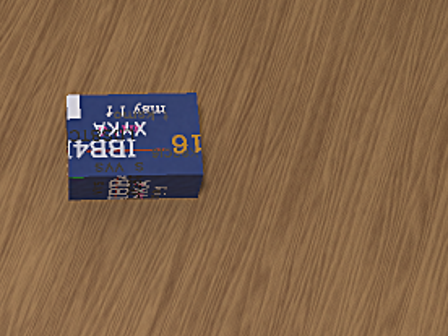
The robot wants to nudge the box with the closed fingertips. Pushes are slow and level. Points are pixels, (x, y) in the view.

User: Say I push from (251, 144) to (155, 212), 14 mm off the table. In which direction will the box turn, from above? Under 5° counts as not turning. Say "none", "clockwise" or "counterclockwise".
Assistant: clockwise
